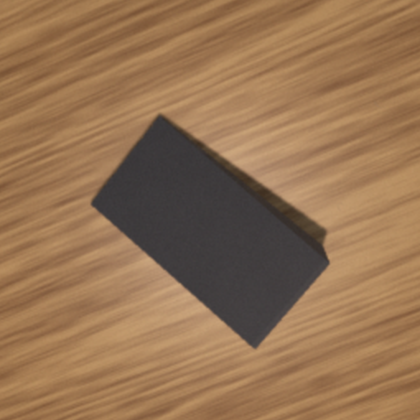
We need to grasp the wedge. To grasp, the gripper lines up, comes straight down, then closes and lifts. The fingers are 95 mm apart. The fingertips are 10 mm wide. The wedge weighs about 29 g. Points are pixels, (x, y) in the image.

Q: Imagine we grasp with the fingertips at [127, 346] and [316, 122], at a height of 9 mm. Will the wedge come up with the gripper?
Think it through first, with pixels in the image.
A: Way in: clear.
The fingers overlap it by 7 mm from their tips.
Width at the pads: 35 mm
Once gripped, the pads press on it head-on.
Weight: about 29 g
Center of mass: [228, 246], 4 mm horizontally from the middle of where it's gripped
The pads can hold that.
Answer: Yes
